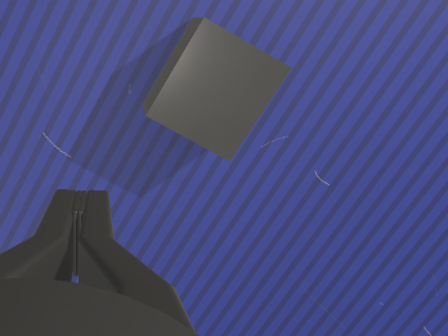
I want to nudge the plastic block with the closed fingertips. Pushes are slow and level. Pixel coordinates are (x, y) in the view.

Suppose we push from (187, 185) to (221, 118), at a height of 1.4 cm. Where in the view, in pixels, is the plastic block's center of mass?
(210, 87)

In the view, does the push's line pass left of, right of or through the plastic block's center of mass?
Right of it

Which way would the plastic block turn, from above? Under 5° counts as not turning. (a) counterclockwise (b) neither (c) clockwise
a
